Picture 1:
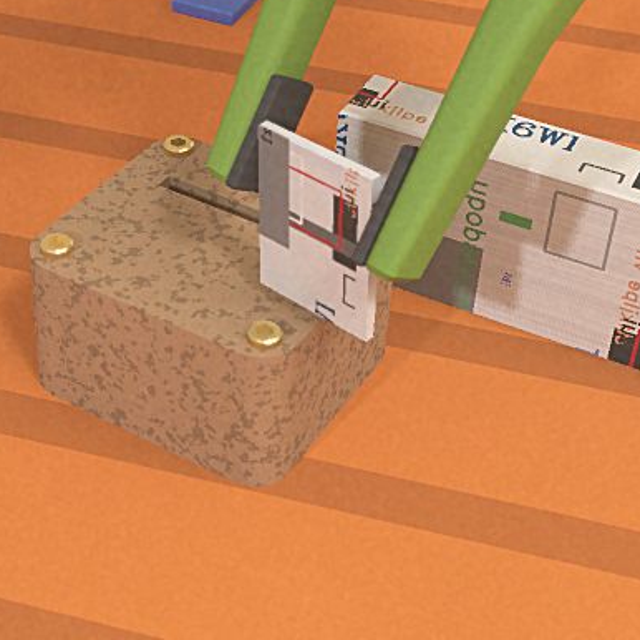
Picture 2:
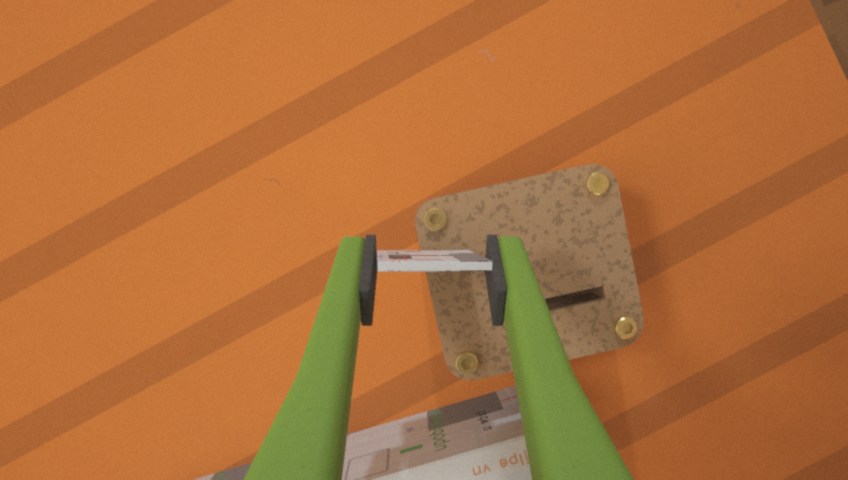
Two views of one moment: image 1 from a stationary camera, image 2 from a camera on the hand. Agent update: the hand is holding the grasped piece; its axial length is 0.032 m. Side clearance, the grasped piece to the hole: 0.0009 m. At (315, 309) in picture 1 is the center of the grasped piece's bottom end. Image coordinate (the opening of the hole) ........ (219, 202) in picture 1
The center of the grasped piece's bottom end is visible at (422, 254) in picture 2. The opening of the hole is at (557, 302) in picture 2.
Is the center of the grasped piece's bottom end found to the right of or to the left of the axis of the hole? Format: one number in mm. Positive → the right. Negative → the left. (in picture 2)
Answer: -36.4
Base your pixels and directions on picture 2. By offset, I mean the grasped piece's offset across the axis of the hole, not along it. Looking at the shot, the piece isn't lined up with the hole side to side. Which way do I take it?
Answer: Right
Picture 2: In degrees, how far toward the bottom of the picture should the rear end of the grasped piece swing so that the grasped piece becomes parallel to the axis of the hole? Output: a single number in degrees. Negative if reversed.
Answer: +1
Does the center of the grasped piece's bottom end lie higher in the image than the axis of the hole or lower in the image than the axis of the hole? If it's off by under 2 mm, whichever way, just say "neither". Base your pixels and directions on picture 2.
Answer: higher
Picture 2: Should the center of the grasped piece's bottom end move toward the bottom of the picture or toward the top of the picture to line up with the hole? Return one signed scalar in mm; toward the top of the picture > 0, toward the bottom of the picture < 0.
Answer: -13.5
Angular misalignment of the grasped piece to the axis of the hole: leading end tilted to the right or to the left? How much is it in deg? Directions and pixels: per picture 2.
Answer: 3° left
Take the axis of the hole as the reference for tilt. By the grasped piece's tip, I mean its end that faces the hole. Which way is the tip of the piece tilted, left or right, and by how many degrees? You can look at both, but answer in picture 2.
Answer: Left, 3 degrees
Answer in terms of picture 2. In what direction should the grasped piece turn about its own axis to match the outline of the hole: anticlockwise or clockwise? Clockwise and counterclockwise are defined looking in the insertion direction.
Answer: anticlockwise
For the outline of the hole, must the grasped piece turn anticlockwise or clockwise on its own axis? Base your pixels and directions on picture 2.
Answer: anticlockwise
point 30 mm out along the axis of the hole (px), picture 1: (223, 64)
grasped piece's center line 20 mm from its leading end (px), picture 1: (317, 211)
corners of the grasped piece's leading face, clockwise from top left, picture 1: (260, 283), (268, 278), (374, 336), (365, 342)
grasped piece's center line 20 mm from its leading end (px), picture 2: (430, 261)
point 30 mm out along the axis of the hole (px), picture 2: (591, 326)
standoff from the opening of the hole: 3.1 mm
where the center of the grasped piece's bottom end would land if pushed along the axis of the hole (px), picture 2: (422, 253)
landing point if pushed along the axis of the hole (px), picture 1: (314, 323)
